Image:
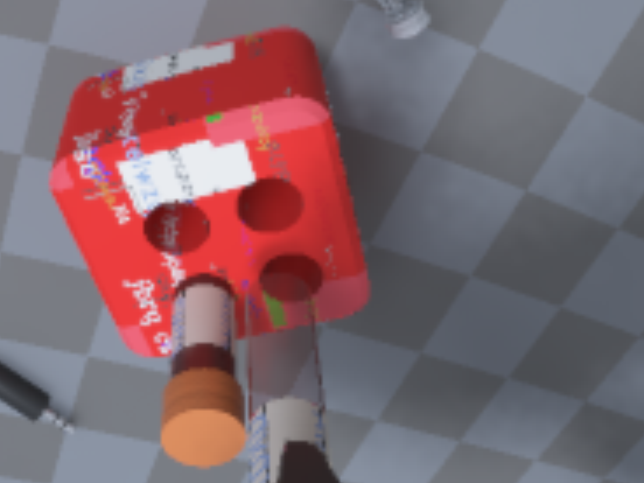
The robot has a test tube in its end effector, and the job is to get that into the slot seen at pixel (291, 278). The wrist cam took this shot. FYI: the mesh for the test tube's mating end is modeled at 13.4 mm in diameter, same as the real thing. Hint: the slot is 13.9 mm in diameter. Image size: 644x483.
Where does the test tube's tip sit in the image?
x=278, y=296
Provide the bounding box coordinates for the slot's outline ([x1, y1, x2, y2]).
[259, 253, 323, 302]
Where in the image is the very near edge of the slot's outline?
x=289, y=253
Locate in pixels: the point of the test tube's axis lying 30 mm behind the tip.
x=285, y=397
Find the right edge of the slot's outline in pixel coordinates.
x=323, y=275
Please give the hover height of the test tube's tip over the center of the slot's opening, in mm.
13.7 mm
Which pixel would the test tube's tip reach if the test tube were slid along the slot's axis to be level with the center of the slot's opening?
x=274, y=257
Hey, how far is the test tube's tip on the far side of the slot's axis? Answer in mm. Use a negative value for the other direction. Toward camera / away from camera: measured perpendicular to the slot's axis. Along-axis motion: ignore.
-6.2
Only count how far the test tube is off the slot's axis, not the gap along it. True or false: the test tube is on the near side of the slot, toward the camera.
True
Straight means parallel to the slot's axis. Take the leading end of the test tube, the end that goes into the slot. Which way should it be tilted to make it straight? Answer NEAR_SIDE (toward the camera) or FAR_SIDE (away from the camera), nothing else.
NEAR_SIDE
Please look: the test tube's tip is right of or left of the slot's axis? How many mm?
Left, 3.1 mm
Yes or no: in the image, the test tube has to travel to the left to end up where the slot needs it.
No
